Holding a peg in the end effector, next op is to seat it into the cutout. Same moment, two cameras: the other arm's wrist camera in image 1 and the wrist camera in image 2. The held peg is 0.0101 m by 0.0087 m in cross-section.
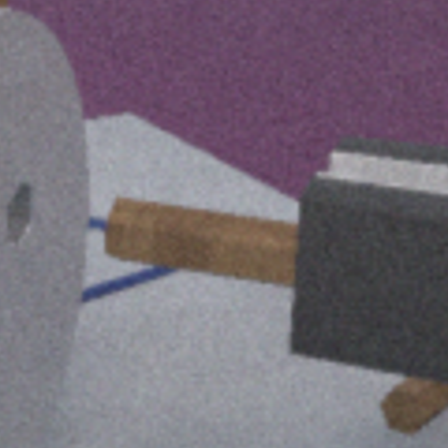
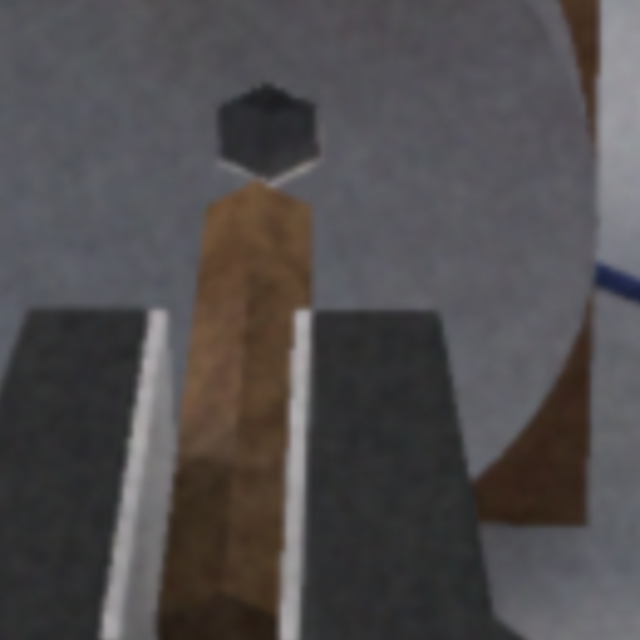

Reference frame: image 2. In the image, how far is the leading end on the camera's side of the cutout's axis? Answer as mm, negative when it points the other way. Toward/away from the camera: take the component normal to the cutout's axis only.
0
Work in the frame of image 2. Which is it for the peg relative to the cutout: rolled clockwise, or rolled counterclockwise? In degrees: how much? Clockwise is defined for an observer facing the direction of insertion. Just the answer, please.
0.0 degrees
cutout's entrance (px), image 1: [20, 213]
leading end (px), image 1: [115, 228]
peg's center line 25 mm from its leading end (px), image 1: [278, 253]
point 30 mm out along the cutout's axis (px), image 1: [210, 243]
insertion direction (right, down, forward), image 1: [-0.93, -0.12, 0.34]
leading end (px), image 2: [260, 231]
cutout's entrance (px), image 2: [267, 134]
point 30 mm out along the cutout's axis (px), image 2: [251, 341]
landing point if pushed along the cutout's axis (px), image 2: [267, 134]
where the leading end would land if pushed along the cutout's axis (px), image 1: [20, 213]
